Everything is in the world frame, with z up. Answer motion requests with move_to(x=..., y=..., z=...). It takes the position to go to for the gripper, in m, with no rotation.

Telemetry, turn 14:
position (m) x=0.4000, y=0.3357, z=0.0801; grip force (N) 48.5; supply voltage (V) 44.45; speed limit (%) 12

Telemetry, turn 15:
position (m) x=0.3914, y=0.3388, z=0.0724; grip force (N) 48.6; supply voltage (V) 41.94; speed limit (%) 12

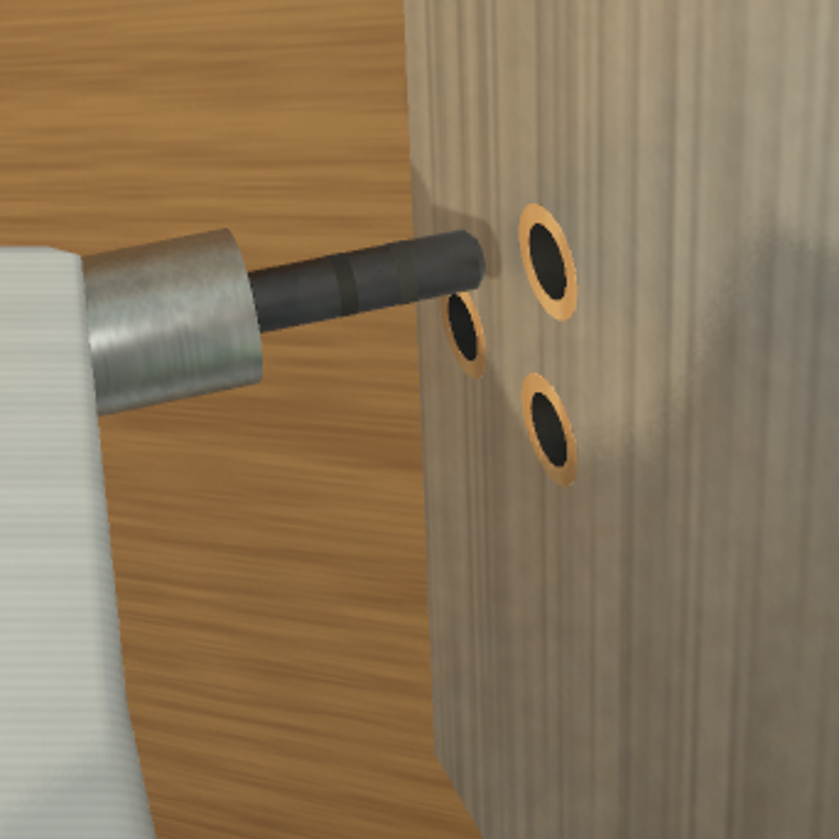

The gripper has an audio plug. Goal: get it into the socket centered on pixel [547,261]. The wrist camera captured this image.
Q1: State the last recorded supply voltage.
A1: 41.94 V
